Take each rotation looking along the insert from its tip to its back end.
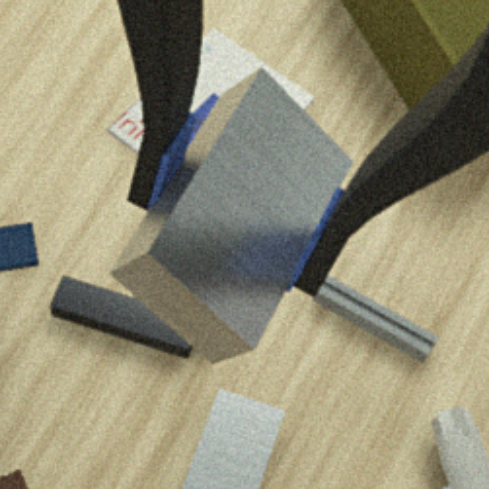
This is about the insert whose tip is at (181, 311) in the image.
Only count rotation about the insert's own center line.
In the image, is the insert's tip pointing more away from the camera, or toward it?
Toward

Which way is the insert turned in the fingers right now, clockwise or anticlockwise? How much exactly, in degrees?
26° clockwise
